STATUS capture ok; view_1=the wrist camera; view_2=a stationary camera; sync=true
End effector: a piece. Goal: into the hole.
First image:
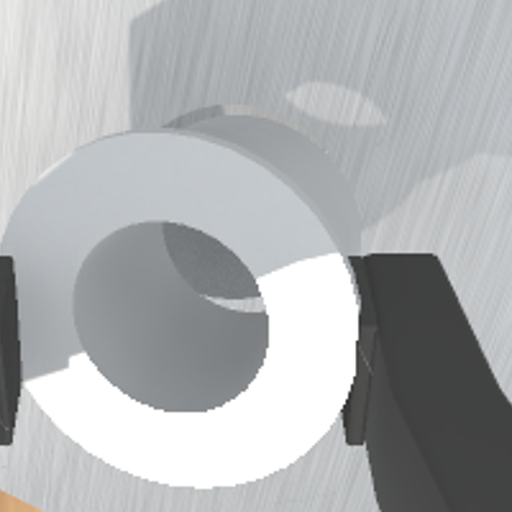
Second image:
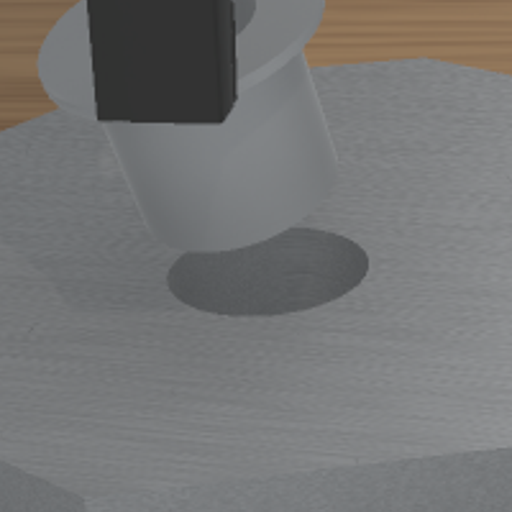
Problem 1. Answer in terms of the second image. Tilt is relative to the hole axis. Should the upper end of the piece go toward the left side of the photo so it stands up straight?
No
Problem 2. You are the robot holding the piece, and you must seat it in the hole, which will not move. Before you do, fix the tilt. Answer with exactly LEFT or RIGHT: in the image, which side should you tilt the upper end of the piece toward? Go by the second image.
RIGHT
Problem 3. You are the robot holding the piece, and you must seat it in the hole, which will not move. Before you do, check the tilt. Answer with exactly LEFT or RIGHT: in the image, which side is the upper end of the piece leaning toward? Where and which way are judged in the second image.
LEFT
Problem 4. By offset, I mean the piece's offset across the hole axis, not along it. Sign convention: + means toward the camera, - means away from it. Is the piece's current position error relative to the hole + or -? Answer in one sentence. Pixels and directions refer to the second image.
The error is -.
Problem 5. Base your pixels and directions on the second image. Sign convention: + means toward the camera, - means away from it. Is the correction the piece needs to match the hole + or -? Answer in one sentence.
The correction is +.
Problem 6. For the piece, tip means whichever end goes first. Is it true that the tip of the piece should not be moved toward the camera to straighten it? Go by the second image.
No
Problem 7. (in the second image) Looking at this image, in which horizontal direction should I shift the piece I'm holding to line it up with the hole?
To the right.
